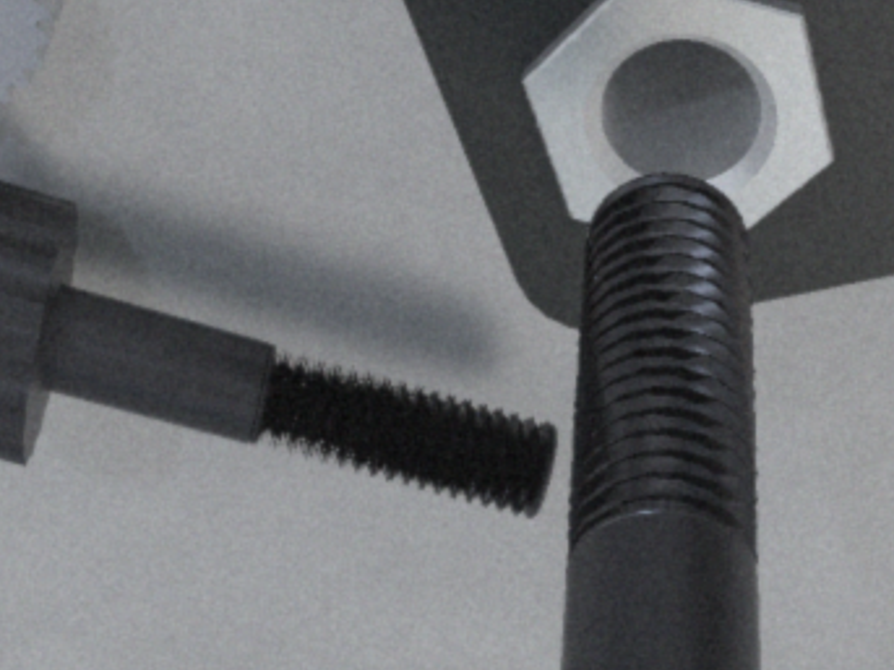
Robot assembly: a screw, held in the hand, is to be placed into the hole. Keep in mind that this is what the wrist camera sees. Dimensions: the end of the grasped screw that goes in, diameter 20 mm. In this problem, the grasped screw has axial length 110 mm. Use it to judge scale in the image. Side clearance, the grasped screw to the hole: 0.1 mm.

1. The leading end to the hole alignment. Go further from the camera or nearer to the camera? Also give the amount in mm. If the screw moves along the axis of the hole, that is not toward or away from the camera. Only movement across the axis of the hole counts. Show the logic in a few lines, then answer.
Leading end at [667, 242], hole at [680, 123]
Gap along the axis ≈ 22.4 mm
Pushed straight in, it lands at [669, 128]
Its miss has a component of 4.3 px further from the camera
Scale that way ≈ 7.15 px/mm
Offset = 4.3 / 7.15 = 0.6 mm
=> Nearer, 0.6 mm
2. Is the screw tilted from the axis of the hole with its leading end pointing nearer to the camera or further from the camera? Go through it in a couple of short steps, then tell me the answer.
Leading end at [667, 242]
50 mm back along its center line: [662, 538]
If it were straight, that would be at [662, 552]
The difference has a component of 13.3 px nearer to the camera
At about 6.82 px/mm, that's 13.3 / 6.82 = 2.0 mm
Its rear end leans asin(2.0 / 50) = 2° that way, so its leading end points further from the camera
=> Further
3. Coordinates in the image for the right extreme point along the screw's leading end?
[743, 243]
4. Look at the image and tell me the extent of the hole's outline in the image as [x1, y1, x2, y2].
[600, 49, 761, 193]
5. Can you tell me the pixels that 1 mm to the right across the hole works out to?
8.0
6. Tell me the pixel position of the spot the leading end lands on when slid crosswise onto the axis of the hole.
[679, 238]
